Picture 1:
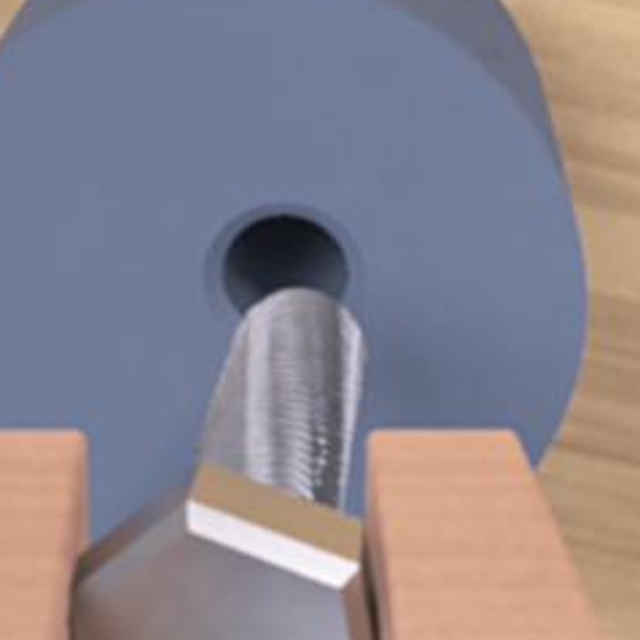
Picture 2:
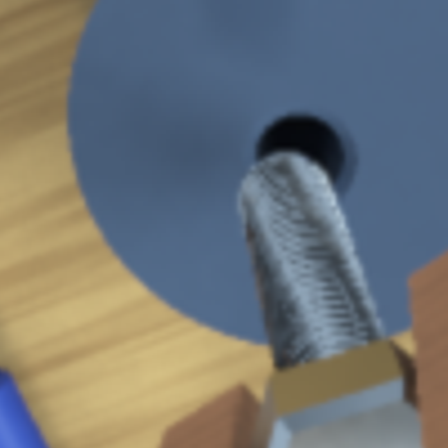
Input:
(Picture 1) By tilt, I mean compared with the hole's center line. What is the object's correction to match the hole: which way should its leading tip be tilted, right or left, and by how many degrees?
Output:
Left, 3 degrees
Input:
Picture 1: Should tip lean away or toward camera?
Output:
toward
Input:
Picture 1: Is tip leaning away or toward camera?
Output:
away
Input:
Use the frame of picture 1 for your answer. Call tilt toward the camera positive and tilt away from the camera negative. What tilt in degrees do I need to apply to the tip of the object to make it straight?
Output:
+7°
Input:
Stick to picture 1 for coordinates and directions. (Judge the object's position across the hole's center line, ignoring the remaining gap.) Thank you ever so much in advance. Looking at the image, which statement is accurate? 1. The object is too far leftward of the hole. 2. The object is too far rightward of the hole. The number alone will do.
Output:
2
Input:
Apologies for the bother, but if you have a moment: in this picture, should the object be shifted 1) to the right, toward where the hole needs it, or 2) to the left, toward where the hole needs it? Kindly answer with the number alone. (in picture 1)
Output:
2
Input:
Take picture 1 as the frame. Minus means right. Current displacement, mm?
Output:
-1.8 mm
